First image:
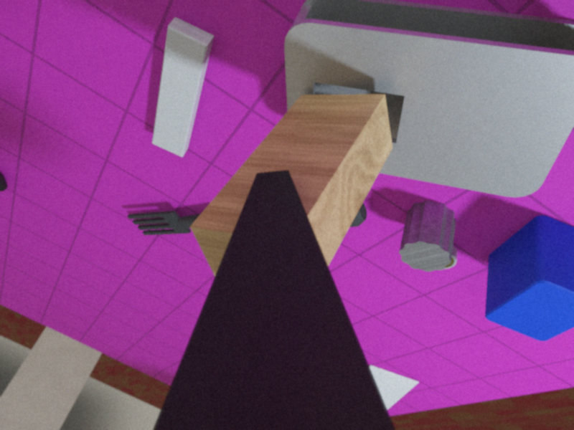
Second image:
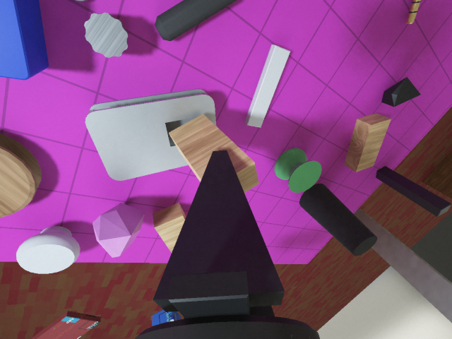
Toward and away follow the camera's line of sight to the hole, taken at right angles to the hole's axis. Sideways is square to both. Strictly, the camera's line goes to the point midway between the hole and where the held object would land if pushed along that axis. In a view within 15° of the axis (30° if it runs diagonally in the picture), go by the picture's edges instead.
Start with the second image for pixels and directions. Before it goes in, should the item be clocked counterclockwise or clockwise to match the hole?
clockwise
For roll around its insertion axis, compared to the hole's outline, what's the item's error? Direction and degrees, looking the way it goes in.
Counterclockwise 16°
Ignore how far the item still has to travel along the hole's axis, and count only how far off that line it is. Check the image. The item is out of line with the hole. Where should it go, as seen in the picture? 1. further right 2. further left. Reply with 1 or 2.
2
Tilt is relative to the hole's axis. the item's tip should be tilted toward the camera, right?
no
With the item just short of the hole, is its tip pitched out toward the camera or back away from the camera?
Out toward the camera
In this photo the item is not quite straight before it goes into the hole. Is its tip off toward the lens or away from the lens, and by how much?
Toward the lens, 8°
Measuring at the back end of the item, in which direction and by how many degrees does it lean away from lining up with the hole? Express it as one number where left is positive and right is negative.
-7°
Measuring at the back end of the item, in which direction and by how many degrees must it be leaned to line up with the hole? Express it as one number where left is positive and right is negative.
+7°
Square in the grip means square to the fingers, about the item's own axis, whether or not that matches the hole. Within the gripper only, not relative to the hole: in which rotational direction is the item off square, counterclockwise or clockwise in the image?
Counterclockwise
